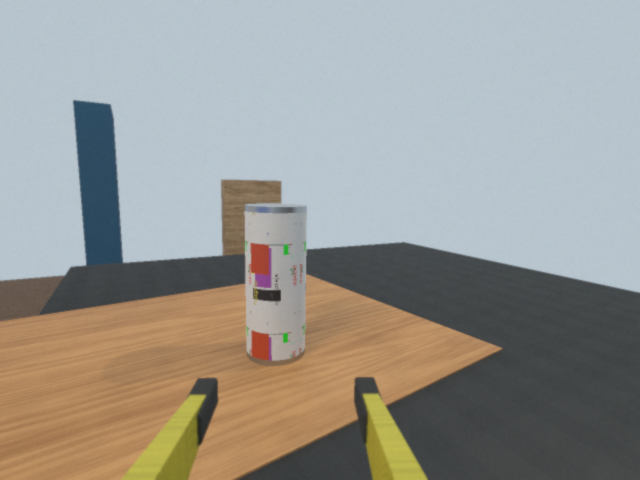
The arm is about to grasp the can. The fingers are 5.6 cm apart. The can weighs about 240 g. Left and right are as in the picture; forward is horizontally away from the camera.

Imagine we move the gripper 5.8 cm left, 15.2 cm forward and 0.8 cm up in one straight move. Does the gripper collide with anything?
Yes.

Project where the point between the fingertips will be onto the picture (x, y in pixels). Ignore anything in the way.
(234, 277)

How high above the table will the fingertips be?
7.5 cm
